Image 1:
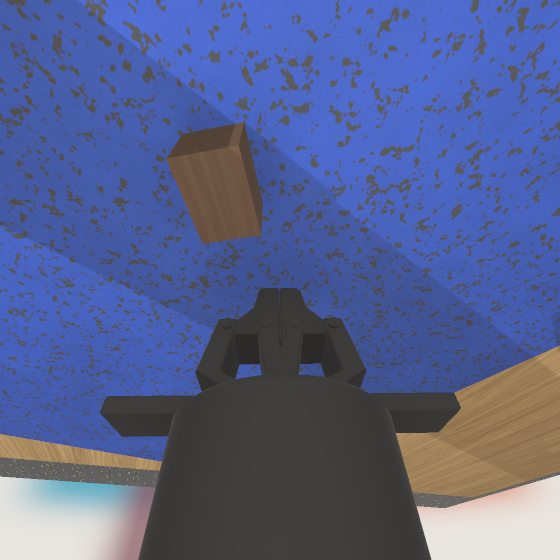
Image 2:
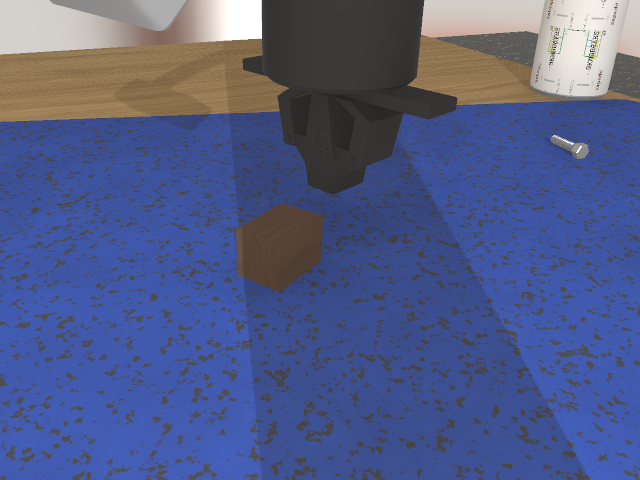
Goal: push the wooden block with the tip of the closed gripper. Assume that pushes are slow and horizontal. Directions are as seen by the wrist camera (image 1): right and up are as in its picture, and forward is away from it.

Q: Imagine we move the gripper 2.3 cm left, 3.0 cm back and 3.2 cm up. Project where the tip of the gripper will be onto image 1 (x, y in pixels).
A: (216, 227)

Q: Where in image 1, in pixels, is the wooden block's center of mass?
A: (222, 185)

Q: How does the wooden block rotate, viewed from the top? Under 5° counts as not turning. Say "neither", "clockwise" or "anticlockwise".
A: clockwise

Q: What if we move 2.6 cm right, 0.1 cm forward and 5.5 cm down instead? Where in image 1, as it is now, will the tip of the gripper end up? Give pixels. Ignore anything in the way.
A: (334, 421)

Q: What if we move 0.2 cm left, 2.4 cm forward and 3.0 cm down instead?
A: (276, 356)

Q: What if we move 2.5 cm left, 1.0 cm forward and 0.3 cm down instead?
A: (229, 311)

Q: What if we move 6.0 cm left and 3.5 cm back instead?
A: (109, 314)

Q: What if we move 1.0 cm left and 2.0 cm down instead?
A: (258, 349)

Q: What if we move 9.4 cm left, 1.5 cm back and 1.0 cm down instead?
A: (57, 332)

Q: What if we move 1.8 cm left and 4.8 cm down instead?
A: (242, 407)
